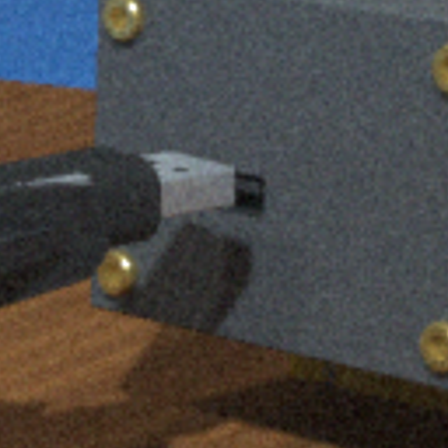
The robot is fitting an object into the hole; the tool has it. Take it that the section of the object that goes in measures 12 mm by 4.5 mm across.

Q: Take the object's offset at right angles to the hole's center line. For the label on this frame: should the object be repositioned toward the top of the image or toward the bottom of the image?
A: Bottom

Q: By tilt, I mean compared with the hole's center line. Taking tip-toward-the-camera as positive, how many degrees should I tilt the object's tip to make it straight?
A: -8 degrees

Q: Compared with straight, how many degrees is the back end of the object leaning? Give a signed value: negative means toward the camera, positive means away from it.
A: +8°

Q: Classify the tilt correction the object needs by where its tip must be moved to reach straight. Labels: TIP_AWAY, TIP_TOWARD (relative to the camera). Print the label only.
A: TIP_AWAY

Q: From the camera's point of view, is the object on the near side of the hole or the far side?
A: The near side.
